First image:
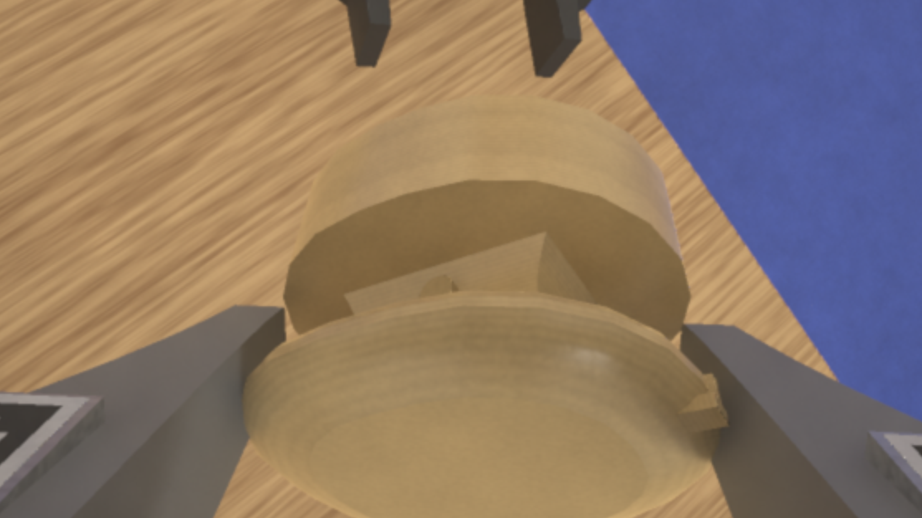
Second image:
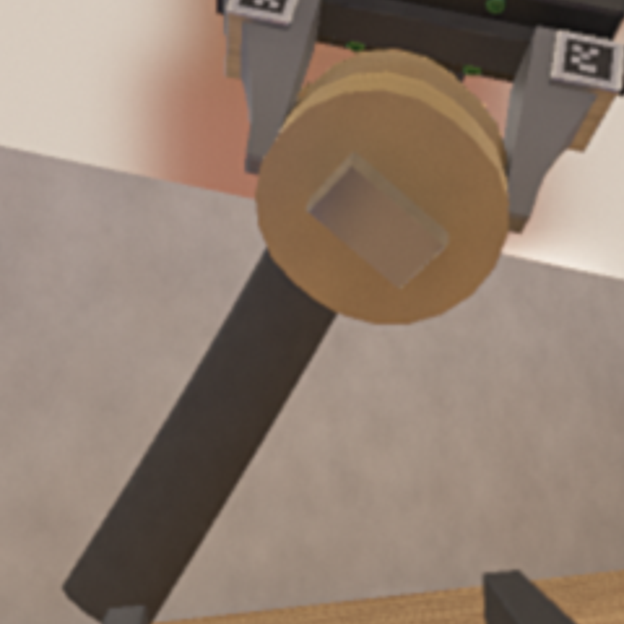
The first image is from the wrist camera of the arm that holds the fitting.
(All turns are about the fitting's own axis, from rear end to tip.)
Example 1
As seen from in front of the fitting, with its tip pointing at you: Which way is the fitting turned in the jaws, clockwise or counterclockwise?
Clockwise
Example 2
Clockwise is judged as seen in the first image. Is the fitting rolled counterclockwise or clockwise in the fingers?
Counterclockwise
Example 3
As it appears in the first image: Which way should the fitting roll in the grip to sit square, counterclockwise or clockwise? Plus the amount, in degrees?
Clockwise, 29.1 degrees
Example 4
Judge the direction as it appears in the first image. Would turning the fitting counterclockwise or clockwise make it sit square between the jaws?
Clockwise
